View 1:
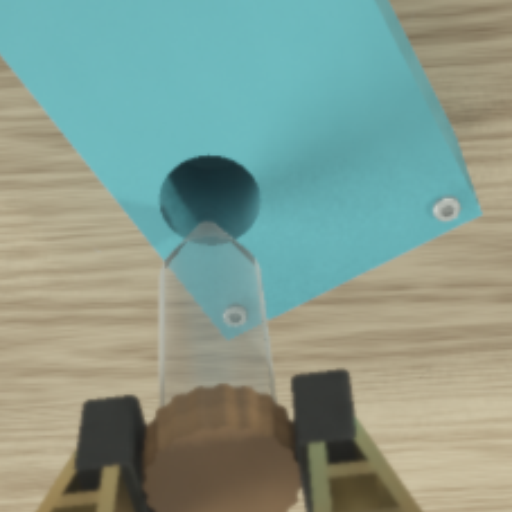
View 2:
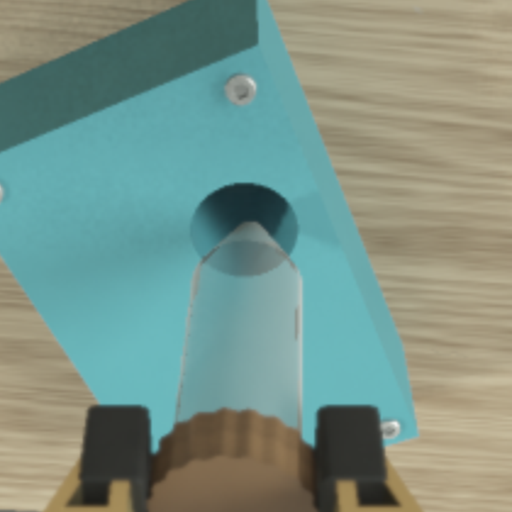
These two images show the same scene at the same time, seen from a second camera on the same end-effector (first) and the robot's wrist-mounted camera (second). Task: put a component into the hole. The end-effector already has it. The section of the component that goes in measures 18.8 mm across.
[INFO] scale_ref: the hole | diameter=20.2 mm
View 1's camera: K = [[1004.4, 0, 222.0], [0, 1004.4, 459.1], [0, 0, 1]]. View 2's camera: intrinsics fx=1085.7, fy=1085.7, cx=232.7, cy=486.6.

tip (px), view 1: (207, 232)
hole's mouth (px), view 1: (210, 201)
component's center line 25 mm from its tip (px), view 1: (212, 306)
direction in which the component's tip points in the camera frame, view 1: [-0.04, -0.70, 0.72]
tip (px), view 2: (250, 232)
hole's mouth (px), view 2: (244, 231)
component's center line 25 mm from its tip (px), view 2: (244, 317)
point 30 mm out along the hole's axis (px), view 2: (245, 329)
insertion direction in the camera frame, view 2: [0.00, -0.71, 0.70]
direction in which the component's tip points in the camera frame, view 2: [0.05, -0.72, 0.69]
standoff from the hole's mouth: 5.6 mm
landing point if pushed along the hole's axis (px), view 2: (250, 216)
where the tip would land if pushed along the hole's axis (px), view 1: (207, 216)

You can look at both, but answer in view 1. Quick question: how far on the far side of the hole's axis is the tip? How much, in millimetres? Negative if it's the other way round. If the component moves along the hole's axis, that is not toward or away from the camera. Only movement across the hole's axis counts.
+3.4

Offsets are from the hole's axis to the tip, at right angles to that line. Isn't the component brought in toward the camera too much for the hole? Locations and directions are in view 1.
No

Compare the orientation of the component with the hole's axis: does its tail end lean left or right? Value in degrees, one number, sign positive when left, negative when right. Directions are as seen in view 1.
-3

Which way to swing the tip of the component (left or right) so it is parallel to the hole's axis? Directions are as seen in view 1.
right

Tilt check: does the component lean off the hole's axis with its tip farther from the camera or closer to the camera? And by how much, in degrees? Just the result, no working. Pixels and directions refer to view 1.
1° farther

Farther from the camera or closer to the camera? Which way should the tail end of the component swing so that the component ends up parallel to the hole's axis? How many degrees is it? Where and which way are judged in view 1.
1° farther
